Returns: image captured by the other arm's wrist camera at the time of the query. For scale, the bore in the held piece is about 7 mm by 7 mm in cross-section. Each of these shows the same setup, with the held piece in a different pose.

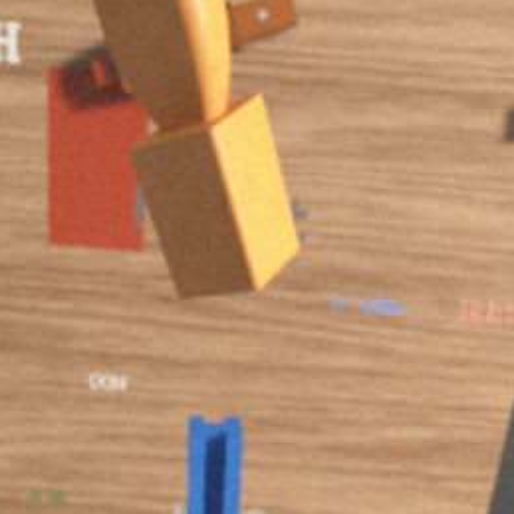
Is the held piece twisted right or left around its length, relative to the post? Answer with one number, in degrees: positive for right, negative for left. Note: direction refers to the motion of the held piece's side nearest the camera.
-32
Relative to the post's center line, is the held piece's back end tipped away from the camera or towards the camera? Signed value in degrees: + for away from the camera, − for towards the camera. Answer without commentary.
-4
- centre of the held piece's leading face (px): [239, 274]

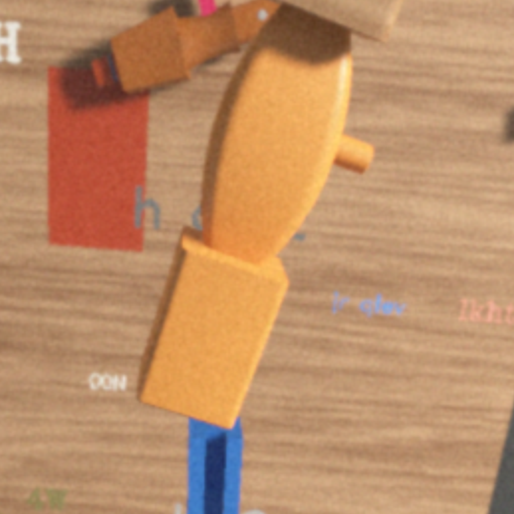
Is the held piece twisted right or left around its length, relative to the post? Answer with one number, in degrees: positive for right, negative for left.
-1
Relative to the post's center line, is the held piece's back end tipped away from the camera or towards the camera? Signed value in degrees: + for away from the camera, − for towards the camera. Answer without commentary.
1
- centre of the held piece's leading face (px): [183, 397]

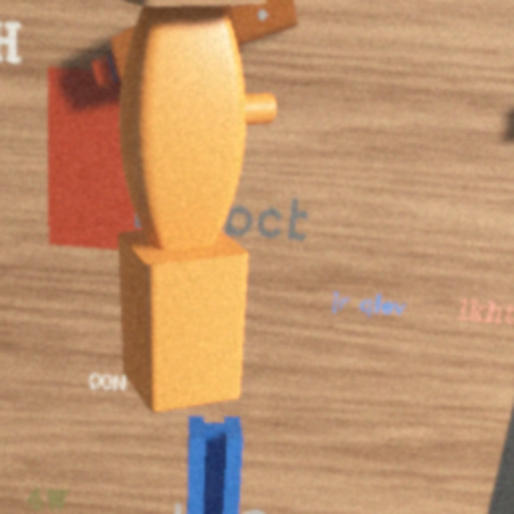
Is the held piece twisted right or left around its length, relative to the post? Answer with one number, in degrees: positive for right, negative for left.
20
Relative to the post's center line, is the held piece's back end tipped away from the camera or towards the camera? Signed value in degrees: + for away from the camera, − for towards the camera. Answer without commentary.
-4
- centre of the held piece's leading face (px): [180, 386]

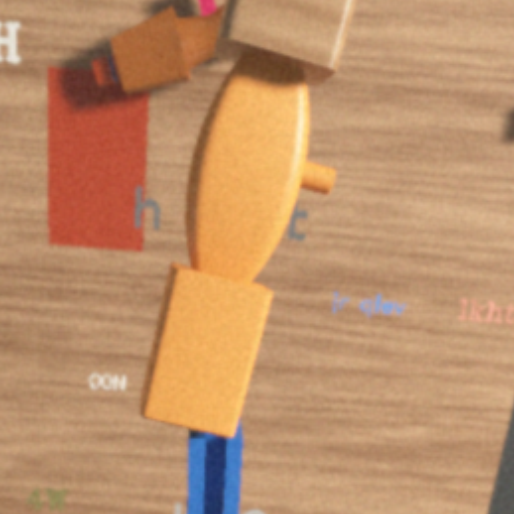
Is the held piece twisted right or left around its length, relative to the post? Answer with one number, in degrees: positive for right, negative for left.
1
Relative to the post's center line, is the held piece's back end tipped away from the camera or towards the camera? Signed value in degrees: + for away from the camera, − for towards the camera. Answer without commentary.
12
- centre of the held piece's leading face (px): [184, 417]

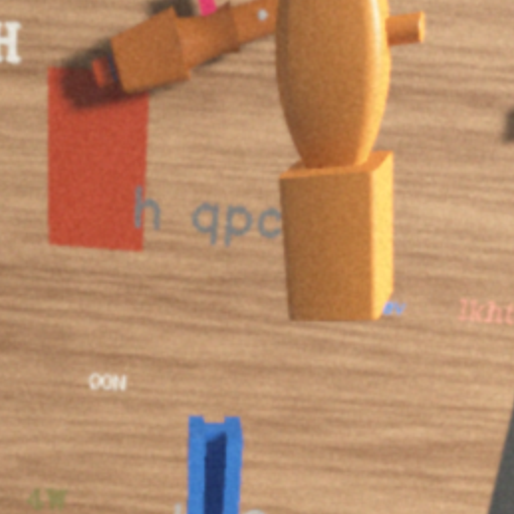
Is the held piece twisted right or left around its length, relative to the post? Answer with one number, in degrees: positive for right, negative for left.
-21
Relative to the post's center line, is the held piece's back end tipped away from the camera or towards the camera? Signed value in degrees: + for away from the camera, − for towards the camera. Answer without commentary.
-2
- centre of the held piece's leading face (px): [341, 306]

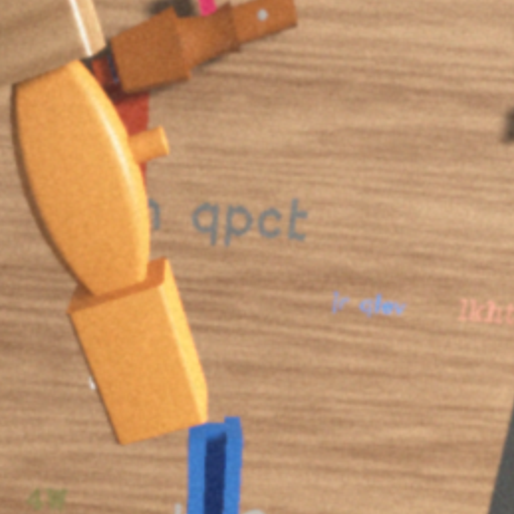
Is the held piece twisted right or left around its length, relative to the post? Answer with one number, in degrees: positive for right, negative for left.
-1
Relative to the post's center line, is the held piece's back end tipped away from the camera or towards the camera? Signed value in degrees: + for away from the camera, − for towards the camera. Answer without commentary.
-2
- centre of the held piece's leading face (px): [163, 415]

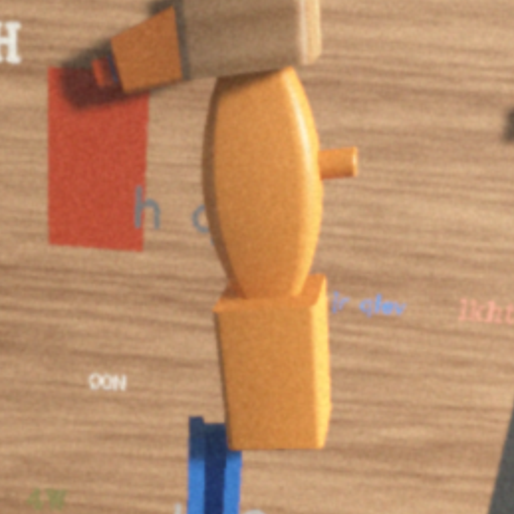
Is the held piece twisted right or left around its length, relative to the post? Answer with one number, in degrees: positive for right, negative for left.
-13
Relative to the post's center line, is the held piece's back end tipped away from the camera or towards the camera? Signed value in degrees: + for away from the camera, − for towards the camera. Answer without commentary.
-1
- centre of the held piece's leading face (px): [280, 429]

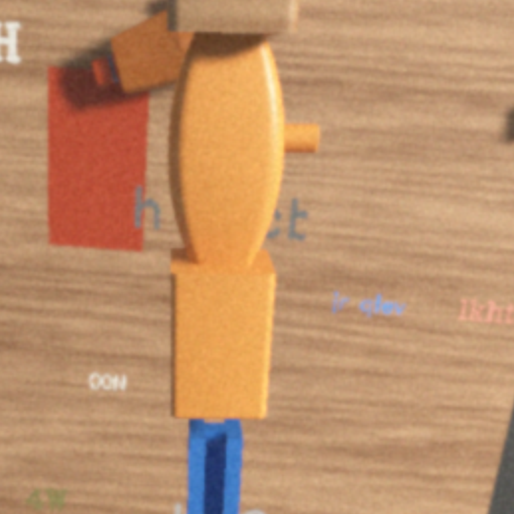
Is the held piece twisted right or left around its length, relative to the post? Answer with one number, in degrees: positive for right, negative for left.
0
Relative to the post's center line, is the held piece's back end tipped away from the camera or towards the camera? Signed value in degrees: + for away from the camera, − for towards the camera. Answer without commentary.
0
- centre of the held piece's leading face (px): [216, 401]
